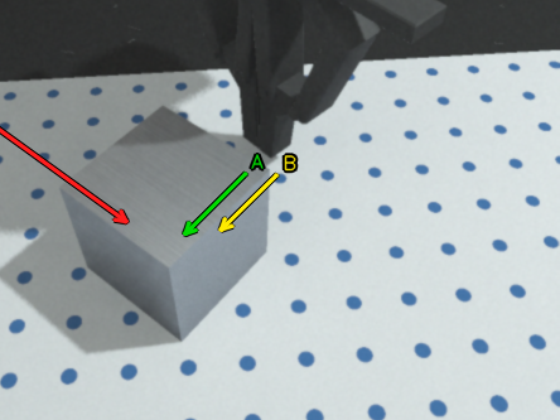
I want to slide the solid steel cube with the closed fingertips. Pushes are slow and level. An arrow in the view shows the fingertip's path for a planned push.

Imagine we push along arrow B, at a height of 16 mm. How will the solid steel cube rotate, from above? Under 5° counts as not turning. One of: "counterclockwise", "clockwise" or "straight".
clockwise
